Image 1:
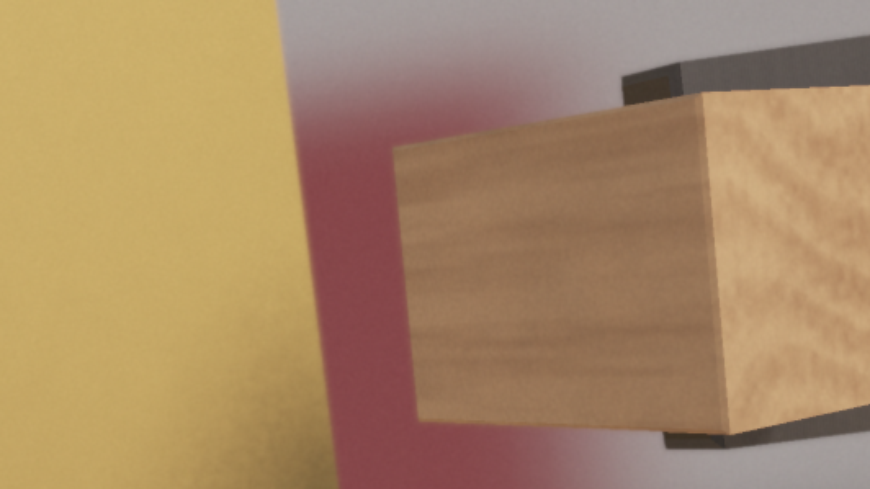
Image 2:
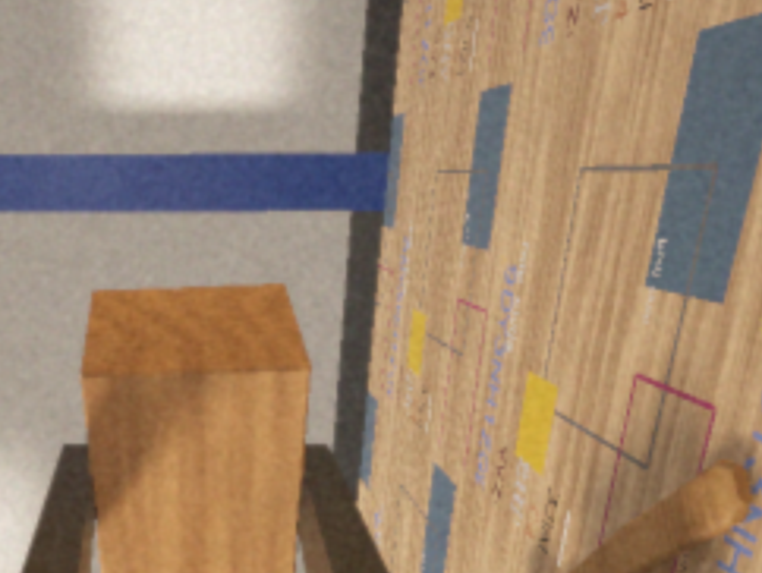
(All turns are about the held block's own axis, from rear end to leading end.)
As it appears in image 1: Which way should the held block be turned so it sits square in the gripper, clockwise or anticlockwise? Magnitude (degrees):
2 degrees anticlockwise
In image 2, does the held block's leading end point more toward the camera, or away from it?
Away
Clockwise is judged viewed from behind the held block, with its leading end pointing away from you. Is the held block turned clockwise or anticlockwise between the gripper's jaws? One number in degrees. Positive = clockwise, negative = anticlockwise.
-2
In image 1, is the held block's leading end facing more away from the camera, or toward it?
Toward
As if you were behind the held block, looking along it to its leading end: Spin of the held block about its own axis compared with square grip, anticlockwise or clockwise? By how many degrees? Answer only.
2 degrees anticlockwise
